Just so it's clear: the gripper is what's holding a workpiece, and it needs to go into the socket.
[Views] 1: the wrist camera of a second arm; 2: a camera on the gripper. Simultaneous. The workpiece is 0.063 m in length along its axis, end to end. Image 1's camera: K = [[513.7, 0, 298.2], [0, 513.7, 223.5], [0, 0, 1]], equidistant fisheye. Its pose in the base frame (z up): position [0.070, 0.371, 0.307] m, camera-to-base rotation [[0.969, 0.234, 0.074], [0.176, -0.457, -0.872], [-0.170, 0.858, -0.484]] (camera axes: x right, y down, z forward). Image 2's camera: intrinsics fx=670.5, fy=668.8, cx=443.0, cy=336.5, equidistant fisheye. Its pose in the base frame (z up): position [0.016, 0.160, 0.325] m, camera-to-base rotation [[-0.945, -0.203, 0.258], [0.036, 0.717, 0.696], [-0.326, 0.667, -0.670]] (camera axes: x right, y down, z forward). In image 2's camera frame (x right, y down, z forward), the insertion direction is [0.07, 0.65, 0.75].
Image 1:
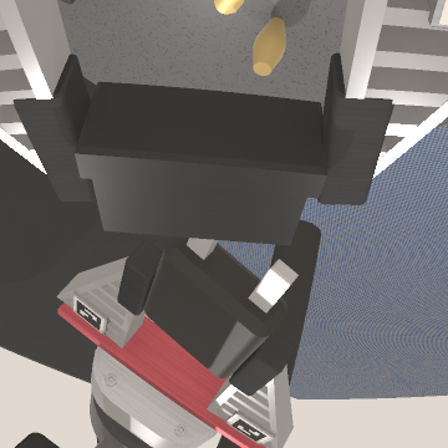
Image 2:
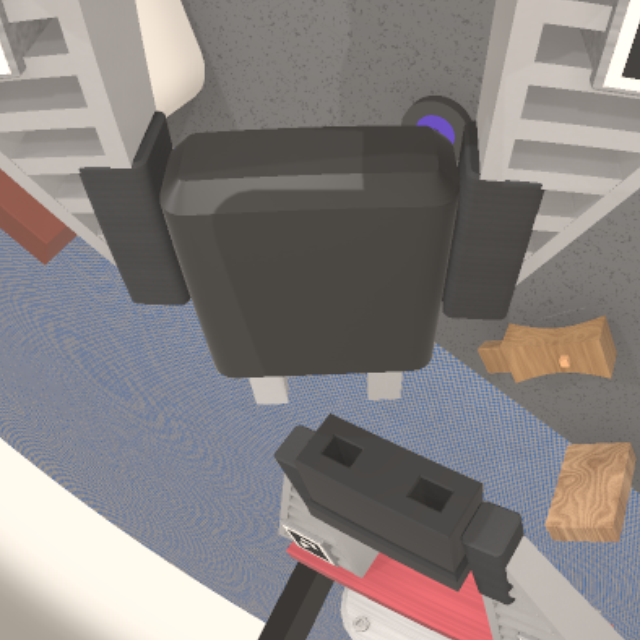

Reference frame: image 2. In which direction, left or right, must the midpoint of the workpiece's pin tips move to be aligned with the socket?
right
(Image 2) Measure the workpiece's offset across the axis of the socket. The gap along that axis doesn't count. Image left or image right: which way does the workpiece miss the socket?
Image left
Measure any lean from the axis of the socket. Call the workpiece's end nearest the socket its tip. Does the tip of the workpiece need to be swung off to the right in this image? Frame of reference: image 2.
Yes.
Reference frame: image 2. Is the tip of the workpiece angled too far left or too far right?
Too far left
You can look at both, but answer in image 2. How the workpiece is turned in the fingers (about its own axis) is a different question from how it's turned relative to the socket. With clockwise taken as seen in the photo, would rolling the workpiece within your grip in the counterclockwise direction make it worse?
Yes
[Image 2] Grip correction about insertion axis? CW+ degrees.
+5.8°
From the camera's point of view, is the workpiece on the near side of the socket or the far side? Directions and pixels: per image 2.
The far side.
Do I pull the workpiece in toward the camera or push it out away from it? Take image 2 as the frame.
Pull it in toward the camera, 11.4 mm.
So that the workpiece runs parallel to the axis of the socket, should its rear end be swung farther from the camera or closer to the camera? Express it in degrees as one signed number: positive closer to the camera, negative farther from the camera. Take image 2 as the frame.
-10.5
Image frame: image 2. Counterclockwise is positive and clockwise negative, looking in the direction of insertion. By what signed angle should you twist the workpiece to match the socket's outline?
-35.8°
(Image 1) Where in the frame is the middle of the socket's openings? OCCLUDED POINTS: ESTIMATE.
(199, 210)
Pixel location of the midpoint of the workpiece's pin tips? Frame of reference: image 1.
(250, 241)
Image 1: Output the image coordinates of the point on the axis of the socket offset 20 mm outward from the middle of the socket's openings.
(197, 256)
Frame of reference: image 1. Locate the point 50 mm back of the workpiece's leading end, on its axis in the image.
(201, 320)
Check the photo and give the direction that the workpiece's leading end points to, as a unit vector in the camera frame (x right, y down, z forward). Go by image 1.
[0.39, -0.53, -0.75]
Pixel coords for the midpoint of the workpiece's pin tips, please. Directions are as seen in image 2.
(328, 394)
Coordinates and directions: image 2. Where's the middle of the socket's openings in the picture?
(384, 471)
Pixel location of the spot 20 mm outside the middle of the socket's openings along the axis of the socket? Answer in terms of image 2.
(369, 418)
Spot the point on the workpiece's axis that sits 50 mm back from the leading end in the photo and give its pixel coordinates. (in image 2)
(312, 221)
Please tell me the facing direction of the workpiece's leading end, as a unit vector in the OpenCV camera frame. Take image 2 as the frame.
[-0.10, 0.54, 0.83]
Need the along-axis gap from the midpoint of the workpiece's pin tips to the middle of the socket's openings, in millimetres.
16.1 mm
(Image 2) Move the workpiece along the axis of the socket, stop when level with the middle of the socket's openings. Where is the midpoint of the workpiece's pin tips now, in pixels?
(343, 437)
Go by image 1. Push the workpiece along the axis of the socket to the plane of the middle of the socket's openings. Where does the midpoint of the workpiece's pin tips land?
(259, 204)
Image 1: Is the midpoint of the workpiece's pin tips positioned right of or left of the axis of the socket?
right
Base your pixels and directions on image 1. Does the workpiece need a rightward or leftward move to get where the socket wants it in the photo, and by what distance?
Leftward, 12.4 mm
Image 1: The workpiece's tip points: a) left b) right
b
